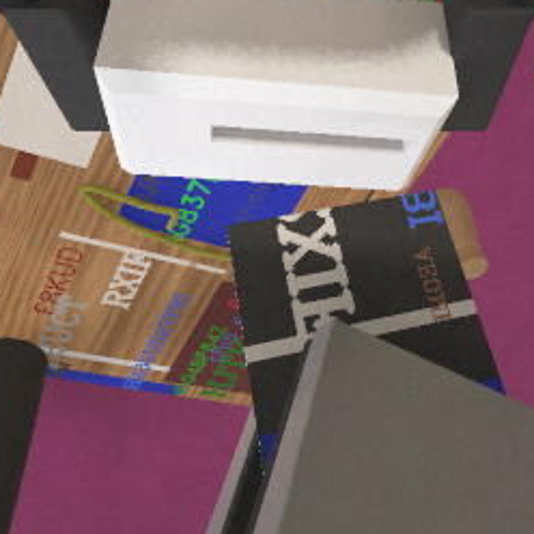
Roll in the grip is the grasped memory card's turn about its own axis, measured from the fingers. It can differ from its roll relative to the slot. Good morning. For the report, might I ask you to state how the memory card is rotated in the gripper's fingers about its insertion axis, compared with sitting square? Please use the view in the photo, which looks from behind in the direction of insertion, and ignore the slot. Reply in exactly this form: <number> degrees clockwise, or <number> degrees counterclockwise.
14 degrees counterclockwise
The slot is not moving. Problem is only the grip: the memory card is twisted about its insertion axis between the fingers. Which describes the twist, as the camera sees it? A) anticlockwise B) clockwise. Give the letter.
A
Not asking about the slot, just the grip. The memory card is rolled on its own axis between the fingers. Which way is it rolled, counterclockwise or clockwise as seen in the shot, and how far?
Counterclockwise, 14°
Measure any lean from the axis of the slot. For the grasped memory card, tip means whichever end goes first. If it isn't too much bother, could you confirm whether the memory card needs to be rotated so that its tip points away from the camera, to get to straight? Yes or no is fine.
Yes
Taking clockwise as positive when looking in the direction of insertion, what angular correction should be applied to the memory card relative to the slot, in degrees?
3°
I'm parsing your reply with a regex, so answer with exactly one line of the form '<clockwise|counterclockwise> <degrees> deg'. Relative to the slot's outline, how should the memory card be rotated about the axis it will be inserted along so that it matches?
clockwise 3 deg
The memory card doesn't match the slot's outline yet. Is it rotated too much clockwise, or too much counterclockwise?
It's rotated too much counterclockwise.
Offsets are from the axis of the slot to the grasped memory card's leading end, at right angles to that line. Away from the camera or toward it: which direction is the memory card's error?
Toward the camera.
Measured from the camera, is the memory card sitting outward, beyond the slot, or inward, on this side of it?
Inward
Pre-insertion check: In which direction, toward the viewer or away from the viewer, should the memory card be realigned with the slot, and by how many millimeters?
Away from the viewer, 5.0 mm
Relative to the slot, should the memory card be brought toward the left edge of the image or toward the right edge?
It should be brought toward the left edge.
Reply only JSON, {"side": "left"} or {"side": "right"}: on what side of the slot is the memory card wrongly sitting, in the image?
{"side": "right"}
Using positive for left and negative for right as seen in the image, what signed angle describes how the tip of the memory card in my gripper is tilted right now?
13°
